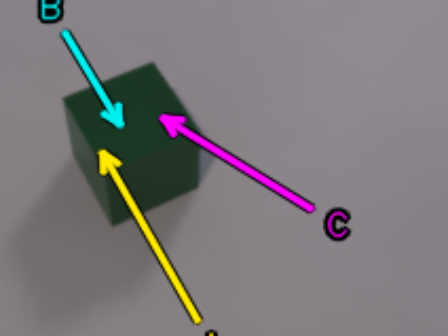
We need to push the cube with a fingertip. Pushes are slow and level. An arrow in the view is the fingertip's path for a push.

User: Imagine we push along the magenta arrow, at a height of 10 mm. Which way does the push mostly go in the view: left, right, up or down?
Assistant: left

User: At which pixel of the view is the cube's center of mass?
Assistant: (132, 144)

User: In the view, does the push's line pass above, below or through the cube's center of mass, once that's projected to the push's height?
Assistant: Above it

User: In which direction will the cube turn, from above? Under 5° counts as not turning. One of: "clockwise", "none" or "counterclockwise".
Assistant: counterclockwise
